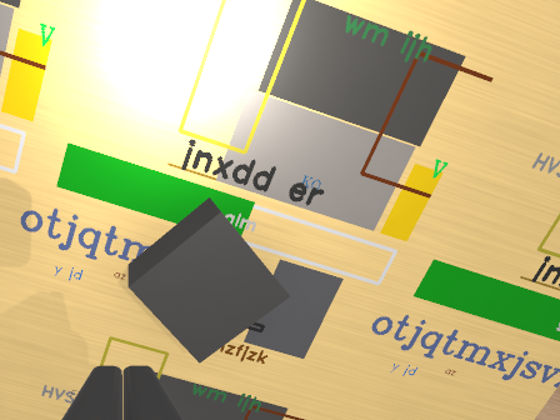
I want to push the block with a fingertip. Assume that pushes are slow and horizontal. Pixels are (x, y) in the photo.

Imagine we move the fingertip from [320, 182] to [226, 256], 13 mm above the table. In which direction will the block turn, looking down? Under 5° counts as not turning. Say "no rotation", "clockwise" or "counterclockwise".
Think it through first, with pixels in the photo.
In the photo, it goes mostly left.
The center of mass is at [204, 279].
The push's line passes through the center of mass.
Pushing left, through the center of mass, slides it with almost no turn.
Answer: no rotation
